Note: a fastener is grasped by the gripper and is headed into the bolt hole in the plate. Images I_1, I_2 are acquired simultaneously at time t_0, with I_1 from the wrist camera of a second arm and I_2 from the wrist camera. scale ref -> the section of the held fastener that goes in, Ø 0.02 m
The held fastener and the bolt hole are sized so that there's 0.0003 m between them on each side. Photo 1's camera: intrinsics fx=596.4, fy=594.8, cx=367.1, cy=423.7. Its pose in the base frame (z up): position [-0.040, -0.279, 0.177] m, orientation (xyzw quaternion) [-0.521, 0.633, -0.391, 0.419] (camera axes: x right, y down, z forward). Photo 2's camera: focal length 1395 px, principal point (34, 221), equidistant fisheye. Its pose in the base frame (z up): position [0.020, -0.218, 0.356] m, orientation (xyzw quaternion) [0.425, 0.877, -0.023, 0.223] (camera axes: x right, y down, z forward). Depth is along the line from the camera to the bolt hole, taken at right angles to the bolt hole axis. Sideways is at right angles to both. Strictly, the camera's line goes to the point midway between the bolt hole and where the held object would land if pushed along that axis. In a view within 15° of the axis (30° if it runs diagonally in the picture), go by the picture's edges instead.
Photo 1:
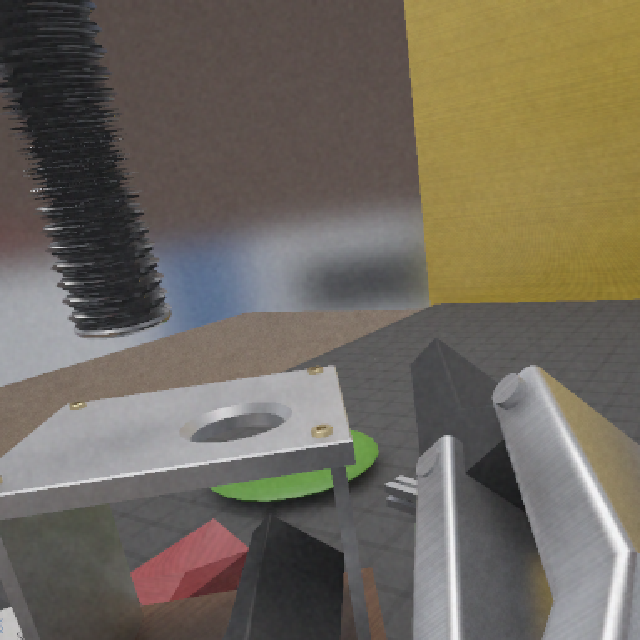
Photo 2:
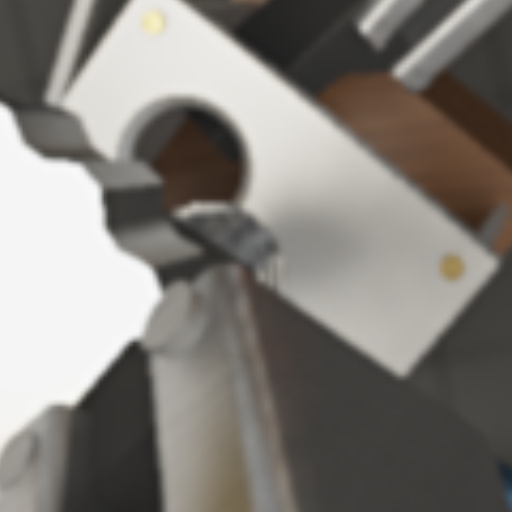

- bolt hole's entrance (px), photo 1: (236, 420)
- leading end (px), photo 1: (124, 324)
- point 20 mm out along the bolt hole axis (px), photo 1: (217, 330)
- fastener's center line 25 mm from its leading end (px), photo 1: (87, 195)
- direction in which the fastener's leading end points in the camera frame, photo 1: [0.10, 0.89, 0.45]
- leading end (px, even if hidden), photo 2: (221, 269)
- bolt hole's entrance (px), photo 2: (182, 166)
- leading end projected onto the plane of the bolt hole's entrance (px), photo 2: (262, 243)
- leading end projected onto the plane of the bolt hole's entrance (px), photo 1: (153, 431)
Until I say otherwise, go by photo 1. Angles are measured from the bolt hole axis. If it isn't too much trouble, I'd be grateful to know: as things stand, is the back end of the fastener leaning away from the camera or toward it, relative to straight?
Toward
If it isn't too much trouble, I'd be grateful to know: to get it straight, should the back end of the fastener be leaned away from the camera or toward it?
Away
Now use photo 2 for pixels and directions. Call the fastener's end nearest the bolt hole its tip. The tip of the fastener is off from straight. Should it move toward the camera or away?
toward
